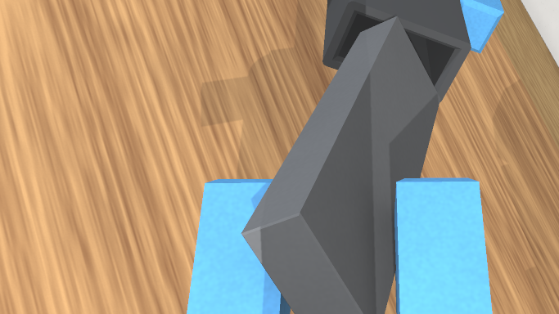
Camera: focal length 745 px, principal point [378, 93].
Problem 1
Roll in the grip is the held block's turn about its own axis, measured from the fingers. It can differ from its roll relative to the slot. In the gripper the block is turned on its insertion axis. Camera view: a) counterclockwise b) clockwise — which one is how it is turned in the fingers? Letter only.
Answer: a

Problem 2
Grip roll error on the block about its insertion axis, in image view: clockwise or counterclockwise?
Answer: counterclockwise

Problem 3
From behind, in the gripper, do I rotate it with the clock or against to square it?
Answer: with

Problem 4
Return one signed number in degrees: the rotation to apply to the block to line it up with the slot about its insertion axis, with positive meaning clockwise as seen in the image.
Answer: -39

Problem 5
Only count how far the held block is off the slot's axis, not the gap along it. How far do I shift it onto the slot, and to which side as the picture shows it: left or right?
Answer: 1 mm to the left

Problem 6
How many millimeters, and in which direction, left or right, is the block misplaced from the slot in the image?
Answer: 1 mm, right

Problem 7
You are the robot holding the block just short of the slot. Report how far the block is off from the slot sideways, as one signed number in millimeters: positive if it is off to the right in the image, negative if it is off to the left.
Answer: +1 mm

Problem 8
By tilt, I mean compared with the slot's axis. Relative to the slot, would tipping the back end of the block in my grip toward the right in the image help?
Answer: Yes

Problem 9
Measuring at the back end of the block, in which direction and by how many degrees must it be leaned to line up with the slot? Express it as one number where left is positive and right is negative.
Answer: -11°

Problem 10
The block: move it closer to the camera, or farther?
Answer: Closer

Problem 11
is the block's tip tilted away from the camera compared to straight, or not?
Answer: yes

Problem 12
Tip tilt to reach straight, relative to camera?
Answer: 9° toward the camera.
